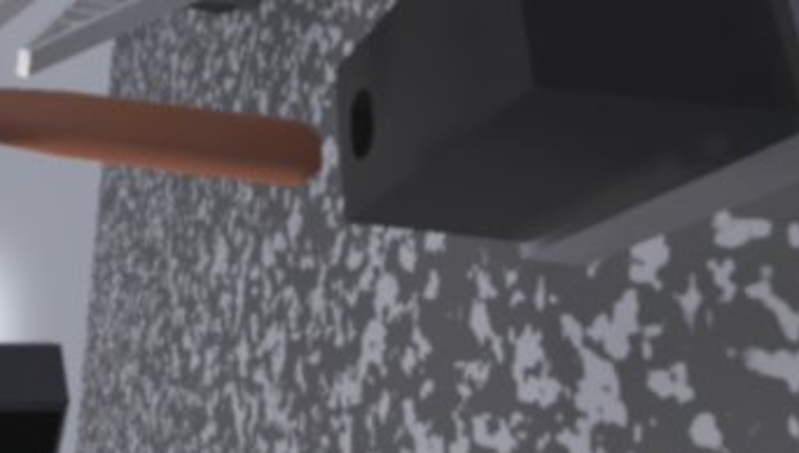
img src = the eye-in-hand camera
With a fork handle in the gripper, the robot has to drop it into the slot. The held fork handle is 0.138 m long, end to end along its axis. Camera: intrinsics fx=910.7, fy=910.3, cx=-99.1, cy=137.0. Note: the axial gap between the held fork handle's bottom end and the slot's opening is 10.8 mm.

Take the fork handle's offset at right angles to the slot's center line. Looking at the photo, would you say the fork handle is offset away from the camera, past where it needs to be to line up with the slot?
No
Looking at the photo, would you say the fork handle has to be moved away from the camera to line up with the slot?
Yes
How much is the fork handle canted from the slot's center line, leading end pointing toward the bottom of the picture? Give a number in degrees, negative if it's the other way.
1
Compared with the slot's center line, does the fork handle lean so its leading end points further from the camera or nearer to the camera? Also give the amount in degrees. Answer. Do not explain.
Further, 1 degree
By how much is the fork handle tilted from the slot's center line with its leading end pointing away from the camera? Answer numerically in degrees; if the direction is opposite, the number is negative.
1
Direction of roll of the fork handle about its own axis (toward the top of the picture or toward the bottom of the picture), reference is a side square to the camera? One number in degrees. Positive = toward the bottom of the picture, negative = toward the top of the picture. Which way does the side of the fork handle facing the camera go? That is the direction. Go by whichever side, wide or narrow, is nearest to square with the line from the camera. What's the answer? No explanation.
-29
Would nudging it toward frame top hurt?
No
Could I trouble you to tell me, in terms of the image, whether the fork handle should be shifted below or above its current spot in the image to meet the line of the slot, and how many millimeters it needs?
Above, 7 mm
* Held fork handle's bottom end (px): [316, 155]
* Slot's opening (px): [361, 123]
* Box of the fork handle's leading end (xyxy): [310, 135, 323, 175]
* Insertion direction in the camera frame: [0.99, 0.11, -0.07]
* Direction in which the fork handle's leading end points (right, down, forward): [0.99, 0.13, -0.05]
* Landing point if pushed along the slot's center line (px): [373, 161]
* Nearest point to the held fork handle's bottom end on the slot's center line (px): [307, 118]
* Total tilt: 1 degree
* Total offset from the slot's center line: 10 mm
